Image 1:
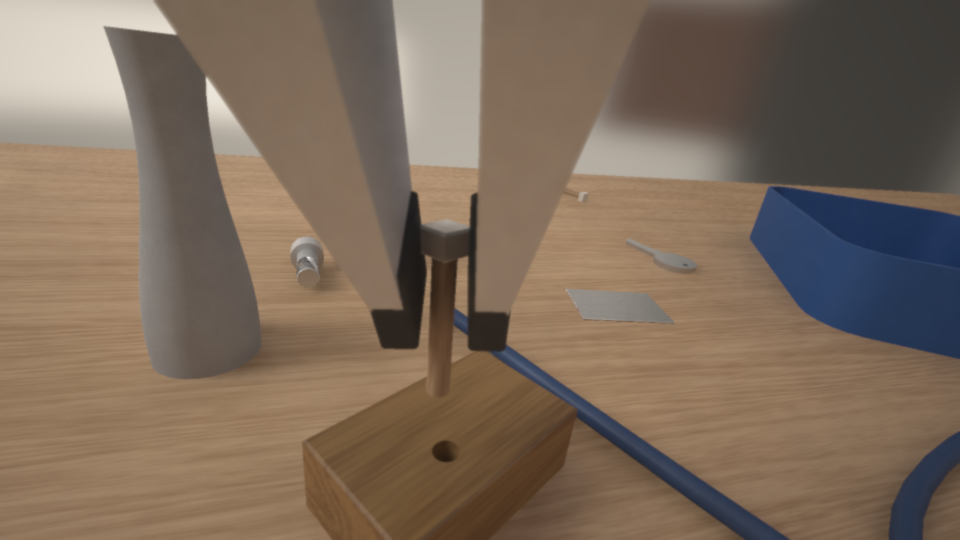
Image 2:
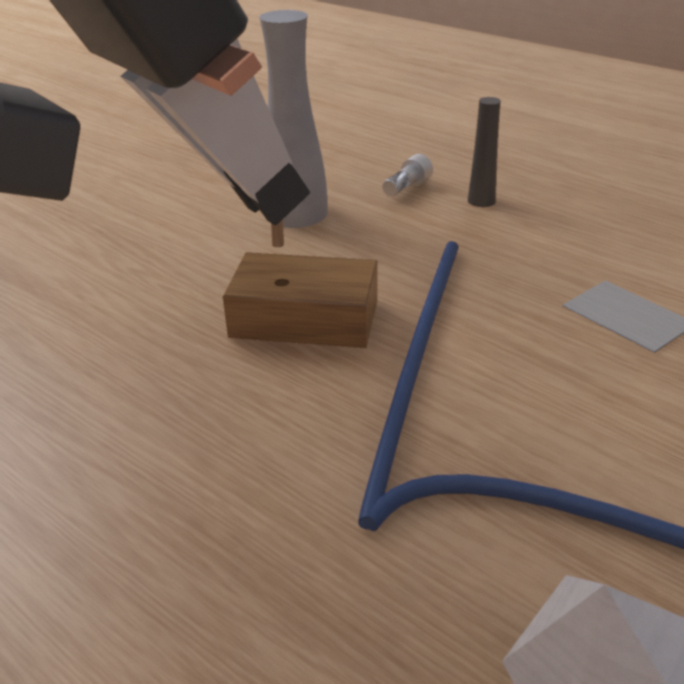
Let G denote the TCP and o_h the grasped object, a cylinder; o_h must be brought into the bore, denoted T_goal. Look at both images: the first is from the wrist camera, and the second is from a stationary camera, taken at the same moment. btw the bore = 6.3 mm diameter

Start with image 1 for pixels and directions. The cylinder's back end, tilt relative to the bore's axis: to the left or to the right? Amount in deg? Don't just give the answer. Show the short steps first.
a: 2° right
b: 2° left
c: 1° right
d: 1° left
Leading end at (438, 390)
30 mm back along its center line: (444, 257)
If it were straight, that would be at (449, 261)
The difference has a component of 5.0 px to the left
At about 5.35 px/mm, that's 5.0 / 5.35 = 0.9 mm
Its back end leans asin(0.9 / 30) = 2° that way, so its leading end points to the right
Answer: b
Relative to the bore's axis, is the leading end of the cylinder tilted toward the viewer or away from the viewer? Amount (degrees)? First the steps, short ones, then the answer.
If it were straight, the cylinder would be seen about 51° from end-on
It's seen about 54° from end-on
Its back end leans 54 - 51 = 3° away from the viewer, so its leading end points toward the viewer
Answer: Toward, 3°
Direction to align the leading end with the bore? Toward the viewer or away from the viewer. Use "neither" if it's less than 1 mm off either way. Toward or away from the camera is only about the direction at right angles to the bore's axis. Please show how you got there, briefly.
Image 1: leading end at (438, 390), bore at (445, 451)
Image 2: leading end at (278, 244), bore at (281, 282)
Let g be the gap along the axis, d the offset away from image 1's camera, and s the offset to the right in image 1
s ≈ -3.0 mm
In image 1 it looks 11.8 mm out along the axis: 0.69 g + 0.72 d + 0.01 s = 11.8
In image 2 it looks -0.3 mm across the axis (right is positive): 0.88 d + 0.48 s = -0.3
Solving: g = 15.8 mm, d = 1.3 mm
Answer: Toward
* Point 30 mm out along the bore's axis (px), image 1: (457, 338)
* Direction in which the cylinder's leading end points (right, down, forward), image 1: [-0.08, 0.93, 0.36]
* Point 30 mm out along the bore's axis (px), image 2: (276, 216)
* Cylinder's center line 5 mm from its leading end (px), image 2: (277, 233)
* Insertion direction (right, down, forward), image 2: [0.02, 0.81, 0.59]
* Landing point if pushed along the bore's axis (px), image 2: (280, 278)
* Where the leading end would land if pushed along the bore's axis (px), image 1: (433, 445)
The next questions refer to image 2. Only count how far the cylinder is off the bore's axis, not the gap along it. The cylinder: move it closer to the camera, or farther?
Closer
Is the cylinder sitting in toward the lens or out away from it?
out
